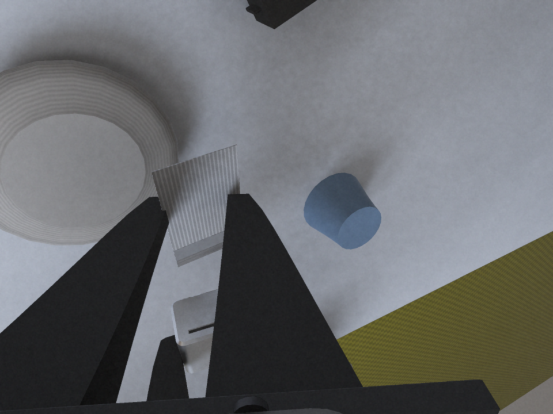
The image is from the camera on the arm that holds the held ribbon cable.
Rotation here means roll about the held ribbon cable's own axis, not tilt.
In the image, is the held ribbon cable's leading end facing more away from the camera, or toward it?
Away
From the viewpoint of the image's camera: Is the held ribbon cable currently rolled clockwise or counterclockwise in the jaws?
Counterclockwise
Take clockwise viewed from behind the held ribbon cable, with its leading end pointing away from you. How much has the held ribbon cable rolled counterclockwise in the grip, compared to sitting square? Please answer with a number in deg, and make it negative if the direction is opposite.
+26
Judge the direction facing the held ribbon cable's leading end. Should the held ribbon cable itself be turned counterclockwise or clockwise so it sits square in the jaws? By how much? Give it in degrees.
26° counterclockwise
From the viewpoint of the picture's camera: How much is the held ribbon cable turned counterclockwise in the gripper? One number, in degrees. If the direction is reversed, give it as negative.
+26
